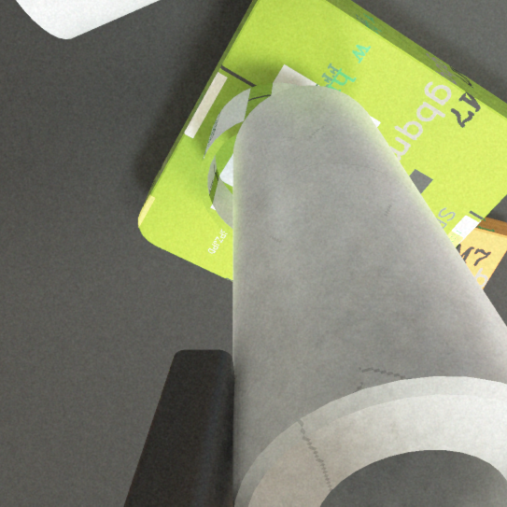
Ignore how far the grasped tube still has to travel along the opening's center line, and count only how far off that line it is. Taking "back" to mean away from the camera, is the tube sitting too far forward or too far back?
too far forward
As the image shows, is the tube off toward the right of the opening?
Yes
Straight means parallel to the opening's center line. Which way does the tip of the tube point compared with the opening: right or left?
Left
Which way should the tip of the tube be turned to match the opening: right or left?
Right
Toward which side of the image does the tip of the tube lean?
Left
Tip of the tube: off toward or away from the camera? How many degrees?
Away, 6°
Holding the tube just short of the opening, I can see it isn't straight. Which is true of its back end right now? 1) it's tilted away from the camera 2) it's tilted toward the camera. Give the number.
2
